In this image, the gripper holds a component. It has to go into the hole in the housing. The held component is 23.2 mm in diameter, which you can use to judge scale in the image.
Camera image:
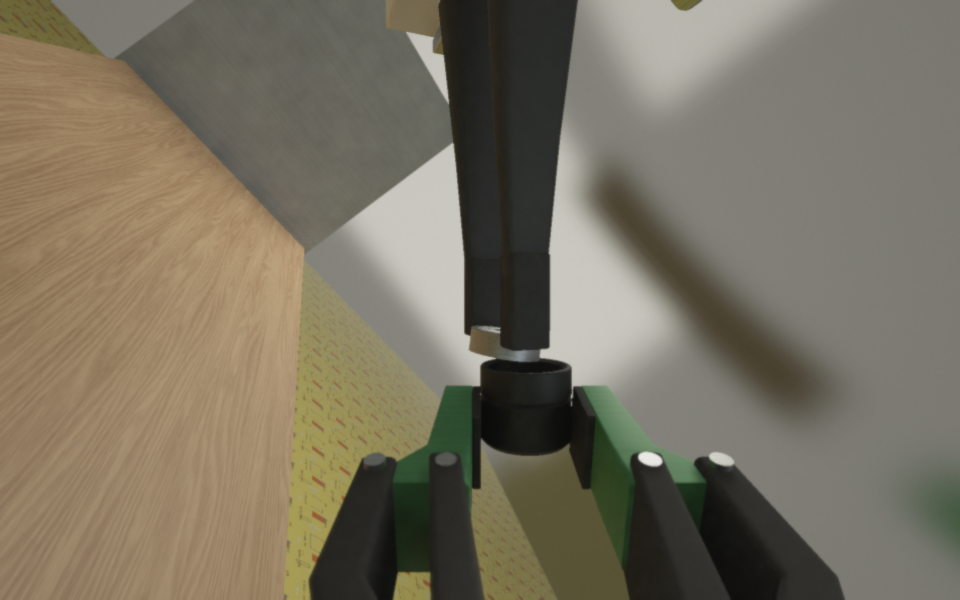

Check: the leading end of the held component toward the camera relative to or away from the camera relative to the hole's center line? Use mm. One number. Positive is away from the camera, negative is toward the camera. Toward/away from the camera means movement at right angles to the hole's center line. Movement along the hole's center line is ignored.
4.8
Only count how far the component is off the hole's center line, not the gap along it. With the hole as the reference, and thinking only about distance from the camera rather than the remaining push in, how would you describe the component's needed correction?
Closer to the camera
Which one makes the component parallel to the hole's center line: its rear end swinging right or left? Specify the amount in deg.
Left, 8 degrees
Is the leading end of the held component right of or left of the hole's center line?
Left
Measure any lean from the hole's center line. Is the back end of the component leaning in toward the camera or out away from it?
away
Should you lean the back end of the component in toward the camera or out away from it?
toward
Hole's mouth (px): [525, 364]
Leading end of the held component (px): [503, 354]
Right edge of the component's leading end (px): [539, 359]
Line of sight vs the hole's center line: 79 degrees
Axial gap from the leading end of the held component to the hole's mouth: 2.3 mm
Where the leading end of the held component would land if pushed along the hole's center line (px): [503, 361]
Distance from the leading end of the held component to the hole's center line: 8.5 mm
